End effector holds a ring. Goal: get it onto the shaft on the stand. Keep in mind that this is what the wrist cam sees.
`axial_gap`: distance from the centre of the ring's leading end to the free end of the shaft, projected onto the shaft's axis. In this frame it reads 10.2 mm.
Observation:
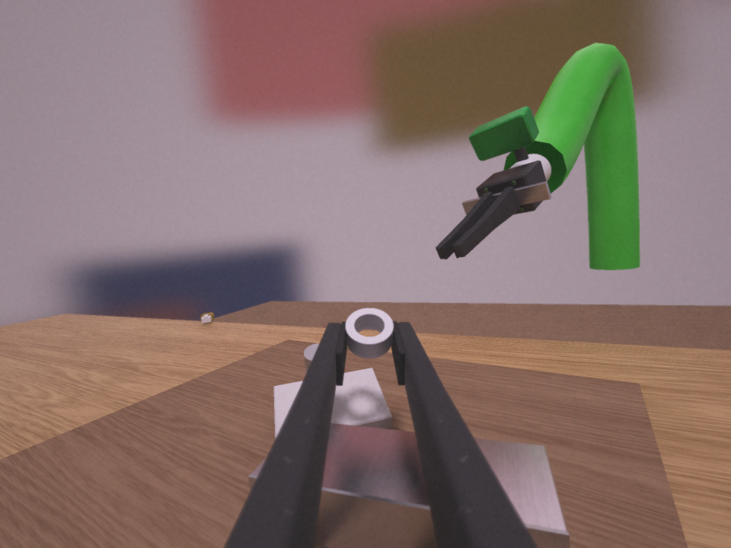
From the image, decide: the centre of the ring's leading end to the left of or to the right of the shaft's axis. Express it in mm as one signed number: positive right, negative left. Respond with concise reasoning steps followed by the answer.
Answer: Leading end at [369, 340], shaft at [316, 351]
Gap along the axis ≈ 10.2 mm
Pushed straight on, it lands at [369, 357]
Its miss has a component of 52.0 px right
Scale that way ≈ 2.06 px/mm
Offset = 52.0 / 2.06 = 25.2 mm
Final answer: 25.2

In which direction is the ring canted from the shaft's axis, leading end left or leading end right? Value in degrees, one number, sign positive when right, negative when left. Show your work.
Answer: Leading end at [369, 340]
10 mm back along its center line: [369, 325]
If it were straight, that would be at [369, 322]
The difference has a component of 0.4 px left
At about 2.21 px/mm, that's 0.4 / 2.21 = 0.2 mm
Its tail end leans asin(0.2 / 10) = 1° that way, so its leading end points right
Final answer: 1

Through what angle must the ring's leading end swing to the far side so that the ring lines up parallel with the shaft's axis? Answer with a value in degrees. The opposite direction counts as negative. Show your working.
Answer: If it were straight, the ring would be seen about 52° from end-on
It's seen about 39° from end-on
Its tail end leans 52 - 39 = 13° to the near side, so its leading end points to the far side
Final answer: -13

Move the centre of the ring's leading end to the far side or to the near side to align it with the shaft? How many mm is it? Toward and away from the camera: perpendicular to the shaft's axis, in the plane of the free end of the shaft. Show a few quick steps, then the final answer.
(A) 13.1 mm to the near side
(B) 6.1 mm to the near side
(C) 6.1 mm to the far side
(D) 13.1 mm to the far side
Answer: Leading end at [369, 340], shaft at [316, 351]
Gap along the axis ≈ 10.2 mm
Pushed straight on, it lands at [369, 357]
Its miss has a component of 8.4 px to the near side
Scale that way ≈ 1.37 px/mm
Offset = 8.4 / 1.37 = 6.1 mm
Final answer: C
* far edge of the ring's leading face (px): [367, 323]
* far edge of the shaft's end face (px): [317, 343]
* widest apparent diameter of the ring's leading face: 46 px
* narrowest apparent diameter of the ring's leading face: 36 px
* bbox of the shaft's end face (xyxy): [303, 343, 330, 360]
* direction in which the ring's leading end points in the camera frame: [0.00, 0.77, 0.64]
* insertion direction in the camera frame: [0.00, 0.89, 0.46]
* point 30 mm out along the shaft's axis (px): [312, 299]
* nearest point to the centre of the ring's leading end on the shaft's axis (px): [315, 335]
